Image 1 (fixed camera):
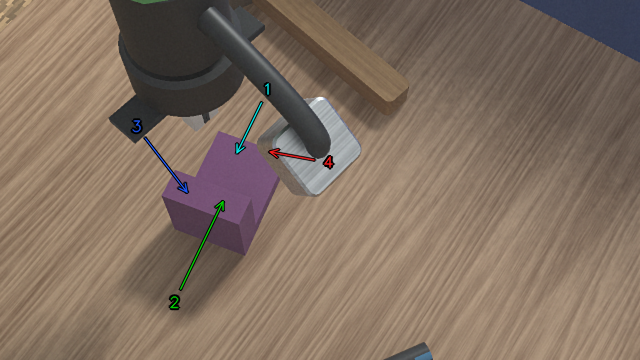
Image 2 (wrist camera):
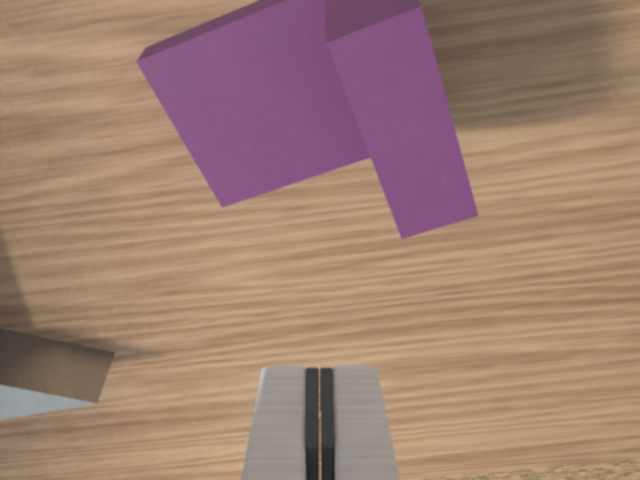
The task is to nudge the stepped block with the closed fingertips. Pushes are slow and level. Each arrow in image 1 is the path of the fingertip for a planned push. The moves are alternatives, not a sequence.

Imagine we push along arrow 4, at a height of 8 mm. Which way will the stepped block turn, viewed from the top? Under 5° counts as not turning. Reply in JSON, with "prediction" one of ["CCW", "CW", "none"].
{"prediction": "CCW"}

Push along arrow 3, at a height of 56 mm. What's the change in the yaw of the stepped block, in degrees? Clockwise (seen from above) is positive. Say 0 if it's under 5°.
-21
